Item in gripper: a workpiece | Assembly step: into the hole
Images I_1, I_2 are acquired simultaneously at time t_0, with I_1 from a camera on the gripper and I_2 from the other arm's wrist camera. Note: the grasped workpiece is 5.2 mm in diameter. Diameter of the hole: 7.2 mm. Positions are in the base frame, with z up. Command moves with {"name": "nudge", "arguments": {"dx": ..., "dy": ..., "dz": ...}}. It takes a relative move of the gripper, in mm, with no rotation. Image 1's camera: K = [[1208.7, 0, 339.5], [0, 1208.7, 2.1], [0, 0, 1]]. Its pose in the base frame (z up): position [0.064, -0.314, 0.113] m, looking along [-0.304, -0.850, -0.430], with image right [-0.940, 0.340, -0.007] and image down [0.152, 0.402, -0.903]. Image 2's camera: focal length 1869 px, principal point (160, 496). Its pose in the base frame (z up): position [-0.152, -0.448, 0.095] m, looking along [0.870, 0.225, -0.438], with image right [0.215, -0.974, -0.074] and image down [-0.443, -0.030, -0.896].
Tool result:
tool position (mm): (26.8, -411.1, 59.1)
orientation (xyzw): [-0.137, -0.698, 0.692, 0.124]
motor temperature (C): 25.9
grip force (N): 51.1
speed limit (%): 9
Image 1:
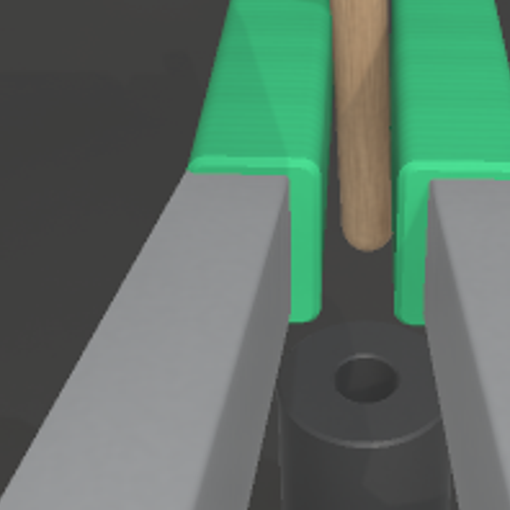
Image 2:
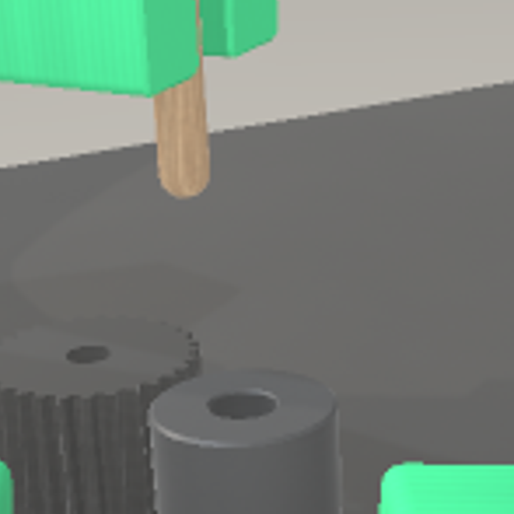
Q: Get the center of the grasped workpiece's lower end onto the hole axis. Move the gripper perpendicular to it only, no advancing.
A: {"name": "nudge", "arguments": {"dx": -1.6, "dy": -4.9, "dz": 0.0}}
